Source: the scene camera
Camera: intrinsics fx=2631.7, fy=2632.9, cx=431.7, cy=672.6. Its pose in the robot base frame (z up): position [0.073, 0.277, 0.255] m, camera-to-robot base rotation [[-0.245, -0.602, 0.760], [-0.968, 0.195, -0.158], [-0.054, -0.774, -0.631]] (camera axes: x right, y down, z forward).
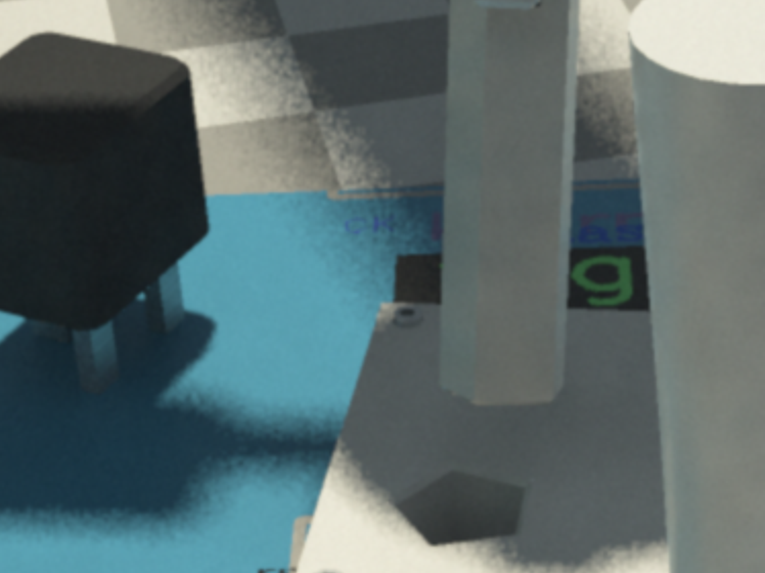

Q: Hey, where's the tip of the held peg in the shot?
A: (504, 393)

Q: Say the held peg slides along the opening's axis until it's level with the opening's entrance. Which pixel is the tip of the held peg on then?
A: (507, 455)

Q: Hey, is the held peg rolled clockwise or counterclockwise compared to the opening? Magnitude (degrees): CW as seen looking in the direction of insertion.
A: 1° clockwise

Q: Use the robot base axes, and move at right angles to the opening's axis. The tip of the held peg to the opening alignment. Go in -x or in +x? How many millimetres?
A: 11 mm -x

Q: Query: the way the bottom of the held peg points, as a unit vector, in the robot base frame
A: [-0.32, 0.16, -0.93]

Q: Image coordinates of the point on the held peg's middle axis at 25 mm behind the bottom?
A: (510, 232)

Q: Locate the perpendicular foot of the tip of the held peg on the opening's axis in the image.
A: (460, 441)

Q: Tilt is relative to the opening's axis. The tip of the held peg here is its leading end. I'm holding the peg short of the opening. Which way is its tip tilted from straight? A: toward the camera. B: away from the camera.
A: A

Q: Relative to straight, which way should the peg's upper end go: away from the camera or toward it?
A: Its upper end should go toward the camera.

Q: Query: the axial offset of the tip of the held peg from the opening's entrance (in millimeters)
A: 12

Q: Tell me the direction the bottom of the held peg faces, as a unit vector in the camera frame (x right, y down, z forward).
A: [-0.03, 0.95, 0.32]

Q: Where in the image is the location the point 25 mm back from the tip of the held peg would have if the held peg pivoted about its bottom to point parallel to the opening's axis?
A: (498, 252)

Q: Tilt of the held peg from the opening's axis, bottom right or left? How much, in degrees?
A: 5° left

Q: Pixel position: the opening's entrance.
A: (463, 503)

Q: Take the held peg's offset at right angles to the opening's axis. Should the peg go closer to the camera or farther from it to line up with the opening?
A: Closer

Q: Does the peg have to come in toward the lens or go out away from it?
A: in
